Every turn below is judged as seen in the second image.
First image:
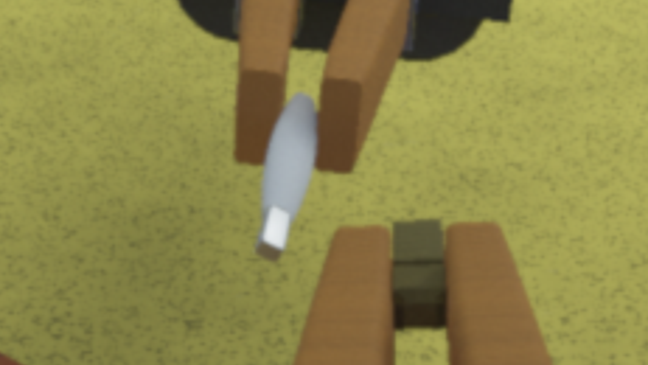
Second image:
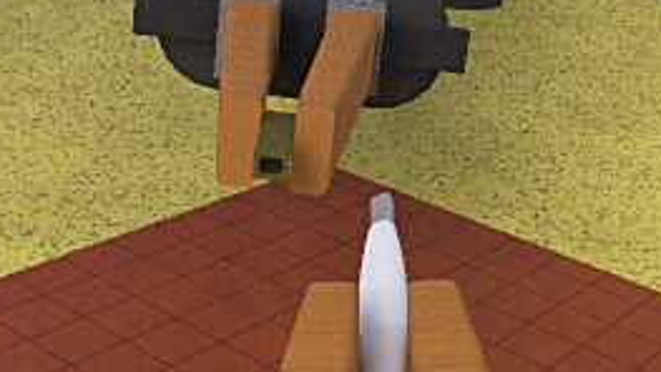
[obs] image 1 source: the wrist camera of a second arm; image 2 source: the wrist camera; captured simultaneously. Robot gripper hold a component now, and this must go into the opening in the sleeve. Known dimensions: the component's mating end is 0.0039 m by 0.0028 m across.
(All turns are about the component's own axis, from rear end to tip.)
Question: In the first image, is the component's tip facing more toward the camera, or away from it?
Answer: Toward

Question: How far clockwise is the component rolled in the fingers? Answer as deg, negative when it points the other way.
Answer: -23

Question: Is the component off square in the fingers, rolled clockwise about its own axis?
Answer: No
